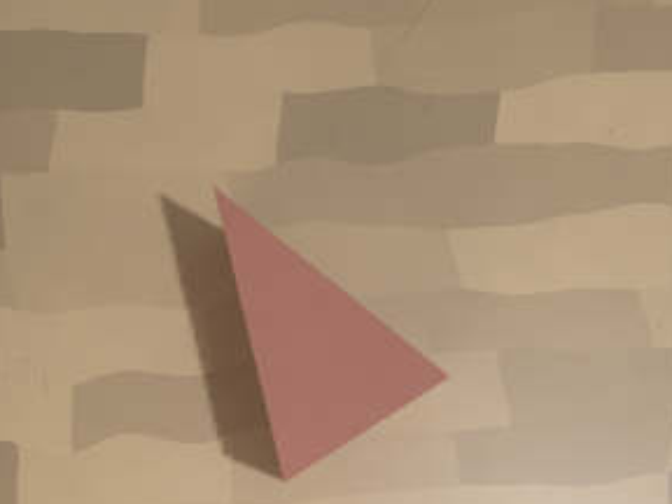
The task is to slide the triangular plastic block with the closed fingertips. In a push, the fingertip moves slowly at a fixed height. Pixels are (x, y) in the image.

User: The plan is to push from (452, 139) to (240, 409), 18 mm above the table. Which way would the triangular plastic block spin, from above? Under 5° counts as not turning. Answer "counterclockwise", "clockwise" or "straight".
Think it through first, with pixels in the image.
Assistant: In the image, it goes mostly down.
The center of mass is at (313, 359).
The push's line passes left of the center of mass.
Pushing down, left of the center of mass, turns it counterclockwise.
Answer: counterclockwise
